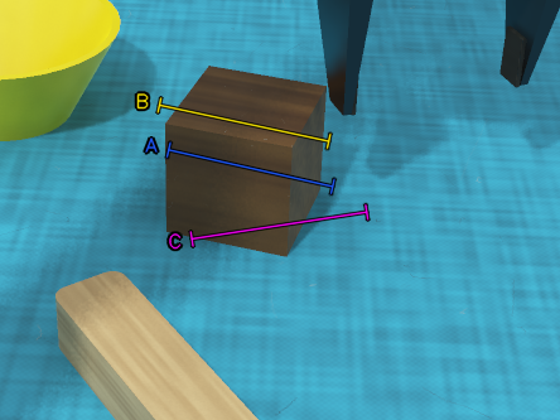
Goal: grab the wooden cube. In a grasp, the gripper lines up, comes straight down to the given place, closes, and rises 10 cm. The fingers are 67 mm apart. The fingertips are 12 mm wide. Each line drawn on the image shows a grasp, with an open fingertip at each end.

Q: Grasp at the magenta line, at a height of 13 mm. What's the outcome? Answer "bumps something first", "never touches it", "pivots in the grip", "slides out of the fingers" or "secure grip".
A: slides out of the fingers
